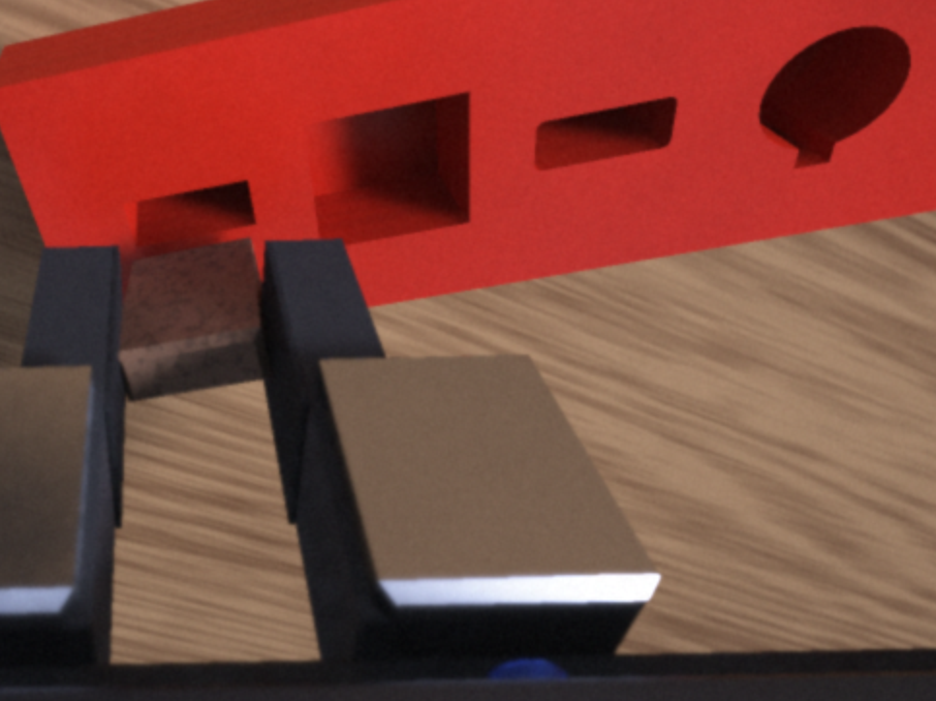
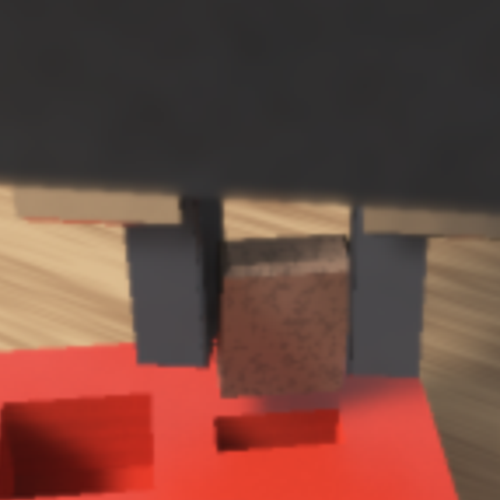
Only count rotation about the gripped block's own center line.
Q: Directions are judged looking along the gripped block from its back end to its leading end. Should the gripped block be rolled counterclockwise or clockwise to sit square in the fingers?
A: clockwise
